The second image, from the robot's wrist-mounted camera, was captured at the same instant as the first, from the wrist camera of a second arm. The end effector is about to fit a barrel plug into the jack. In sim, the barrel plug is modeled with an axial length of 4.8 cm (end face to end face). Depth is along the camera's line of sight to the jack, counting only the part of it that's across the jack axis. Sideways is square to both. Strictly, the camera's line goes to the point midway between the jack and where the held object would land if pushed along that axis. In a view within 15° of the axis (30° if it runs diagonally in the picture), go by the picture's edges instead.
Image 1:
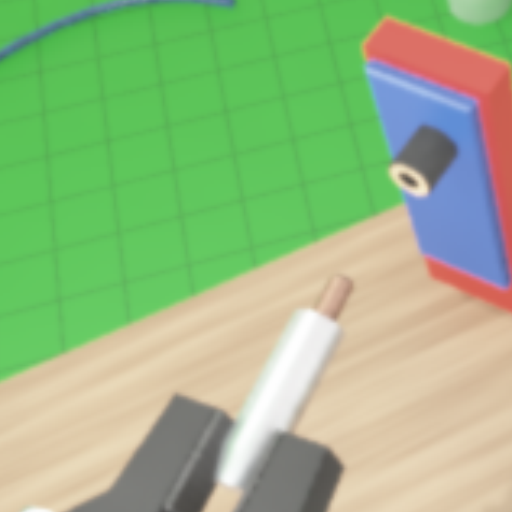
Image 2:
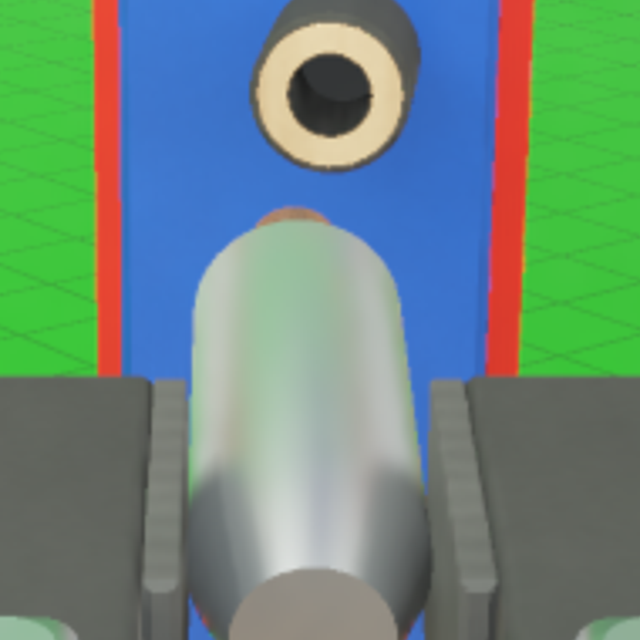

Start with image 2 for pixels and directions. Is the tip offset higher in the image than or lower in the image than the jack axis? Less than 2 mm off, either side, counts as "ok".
lower
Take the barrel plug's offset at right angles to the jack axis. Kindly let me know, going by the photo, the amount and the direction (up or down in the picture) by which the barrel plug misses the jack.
Down, 3.0 mm
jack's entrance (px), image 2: (329, 95)
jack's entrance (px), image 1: (409, 180)
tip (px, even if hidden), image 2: (293, 245)
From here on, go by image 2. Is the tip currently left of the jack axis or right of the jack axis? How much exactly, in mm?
0.0 mm
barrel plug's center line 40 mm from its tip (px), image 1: (252, 450)
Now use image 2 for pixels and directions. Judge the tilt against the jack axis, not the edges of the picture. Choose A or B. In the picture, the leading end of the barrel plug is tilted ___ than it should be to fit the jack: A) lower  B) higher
B
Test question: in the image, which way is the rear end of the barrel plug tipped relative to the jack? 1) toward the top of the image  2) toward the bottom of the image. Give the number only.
2
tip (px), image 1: (343, 278)
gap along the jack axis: 26.4 mm
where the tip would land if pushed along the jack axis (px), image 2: (329, 139)
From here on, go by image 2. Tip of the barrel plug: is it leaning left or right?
Left.
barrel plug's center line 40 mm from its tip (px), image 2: (308, 557)
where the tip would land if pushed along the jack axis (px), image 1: (411, 188)
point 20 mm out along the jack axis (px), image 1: (358, 248)
